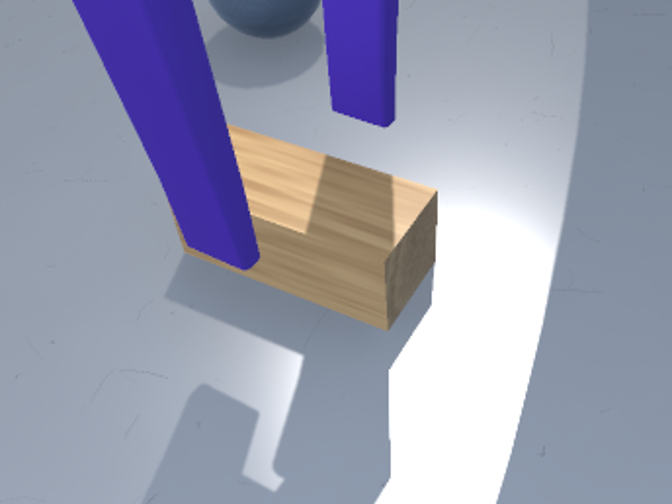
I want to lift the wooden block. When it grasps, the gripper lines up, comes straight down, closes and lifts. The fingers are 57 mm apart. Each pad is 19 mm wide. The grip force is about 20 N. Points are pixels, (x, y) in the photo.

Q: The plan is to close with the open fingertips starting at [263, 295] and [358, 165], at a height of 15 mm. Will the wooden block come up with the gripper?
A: Yes.
